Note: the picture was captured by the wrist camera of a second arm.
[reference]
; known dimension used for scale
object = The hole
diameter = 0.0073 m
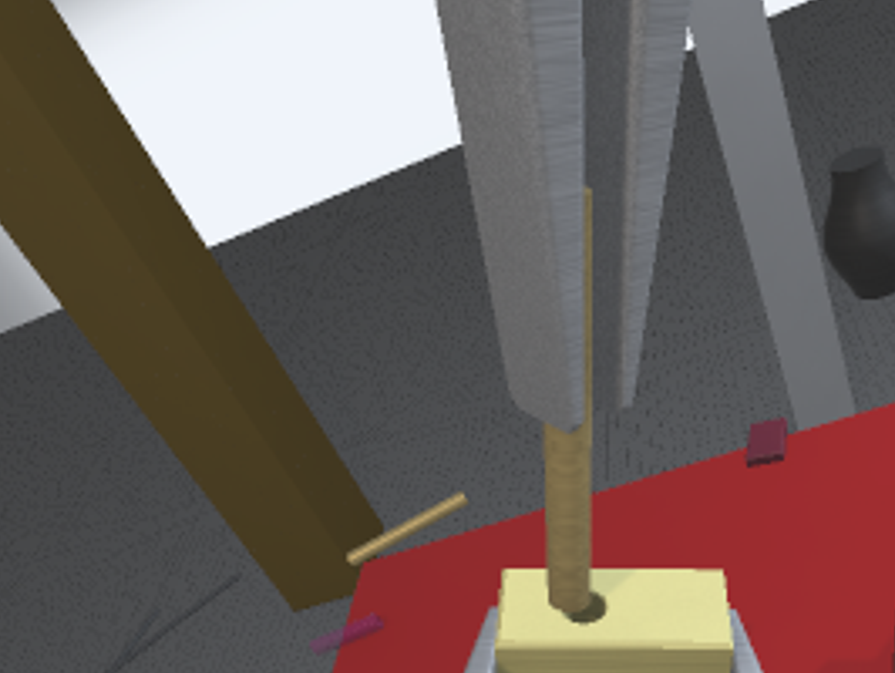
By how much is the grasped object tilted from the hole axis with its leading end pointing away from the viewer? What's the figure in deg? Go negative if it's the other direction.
-9
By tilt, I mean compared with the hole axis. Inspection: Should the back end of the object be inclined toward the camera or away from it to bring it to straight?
The back end should be inclined 9° toward the camera.
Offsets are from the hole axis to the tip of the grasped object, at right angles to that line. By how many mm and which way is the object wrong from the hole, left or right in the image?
2.3 mm left
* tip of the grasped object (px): (569, 599)
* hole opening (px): (583, 606)
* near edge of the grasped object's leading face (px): (569, 612)
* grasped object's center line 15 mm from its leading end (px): (568, 518)
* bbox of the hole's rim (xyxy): [560, 590, 606, 622]
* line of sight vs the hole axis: 46°
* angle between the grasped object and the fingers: 0°
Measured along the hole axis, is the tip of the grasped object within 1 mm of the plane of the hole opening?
yes
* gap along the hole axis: 0.7 mm
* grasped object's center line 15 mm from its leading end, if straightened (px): (568, 527)
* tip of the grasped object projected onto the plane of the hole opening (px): (569, 602)
